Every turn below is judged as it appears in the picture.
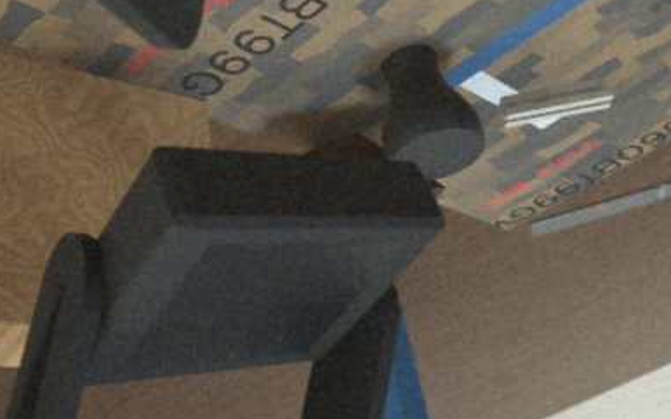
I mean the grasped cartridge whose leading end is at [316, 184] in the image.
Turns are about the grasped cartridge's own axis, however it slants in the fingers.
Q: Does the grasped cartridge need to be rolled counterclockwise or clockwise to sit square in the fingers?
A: Clockwise

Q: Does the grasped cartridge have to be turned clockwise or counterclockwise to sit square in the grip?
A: Clockwise
